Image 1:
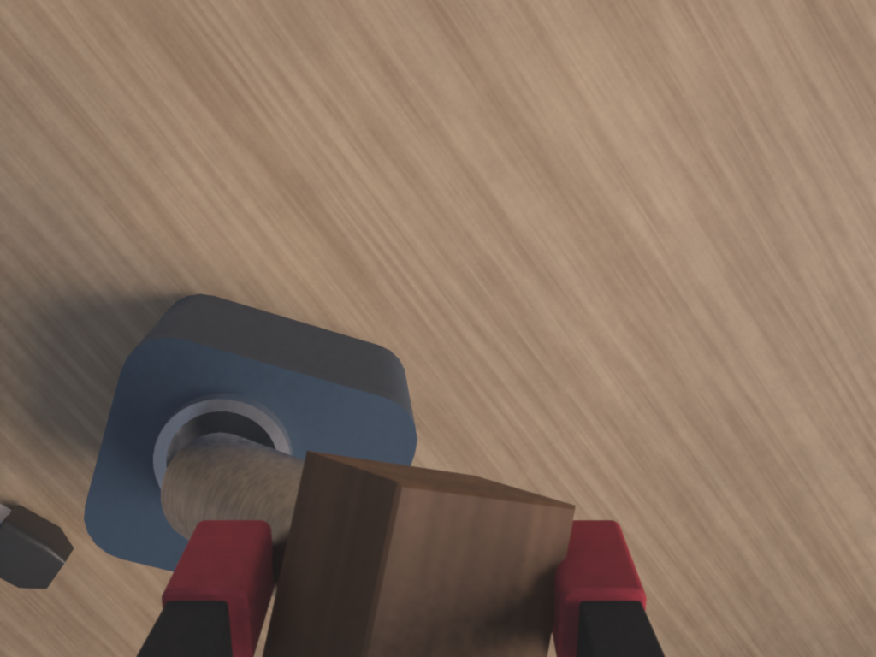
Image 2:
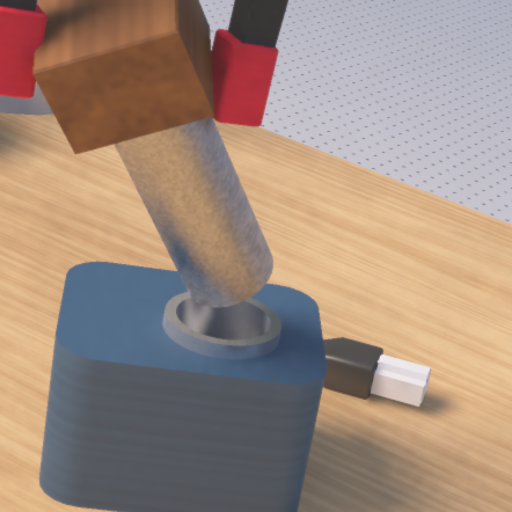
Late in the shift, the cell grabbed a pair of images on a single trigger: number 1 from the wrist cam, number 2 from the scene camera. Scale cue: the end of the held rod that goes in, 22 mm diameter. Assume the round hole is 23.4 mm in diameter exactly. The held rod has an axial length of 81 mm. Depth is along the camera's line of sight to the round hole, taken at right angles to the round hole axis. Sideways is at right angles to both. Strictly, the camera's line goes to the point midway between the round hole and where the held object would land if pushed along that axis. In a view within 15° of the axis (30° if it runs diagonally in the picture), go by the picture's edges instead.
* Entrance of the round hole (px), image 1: (222, 463)
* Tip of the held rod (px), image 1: (215, 487)
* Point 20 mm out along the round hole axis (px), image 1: (207, 505)
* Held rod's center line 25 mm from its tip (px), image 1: (271, 515)
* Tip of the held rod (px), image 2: (229, 272)
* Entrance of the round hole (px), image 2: (223, 316)
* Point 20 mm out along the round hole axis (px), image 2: (236, 242)
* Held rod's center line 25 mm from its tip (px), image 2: (195, 199)
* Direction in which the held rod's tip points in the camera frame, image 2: [0.28, 0.64, 0.72]
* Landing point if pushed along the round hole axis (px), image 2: (222, 317)
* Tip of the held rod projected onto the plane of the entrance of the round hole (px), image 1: (224, 462)
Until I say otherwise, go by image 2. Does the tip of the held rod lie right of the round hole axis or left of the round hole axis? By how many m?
0.0003 m left
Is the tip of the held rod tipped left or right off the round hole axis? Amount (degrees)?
25° right
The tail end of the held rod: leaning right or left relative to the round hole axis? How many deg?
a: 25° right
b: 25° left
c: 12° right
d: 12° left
b
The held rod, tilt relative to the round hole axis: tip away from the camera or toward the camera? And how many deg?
23° away
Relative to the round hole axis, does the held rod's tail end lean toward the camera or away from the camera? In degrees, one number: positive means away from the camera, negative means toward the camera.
-23
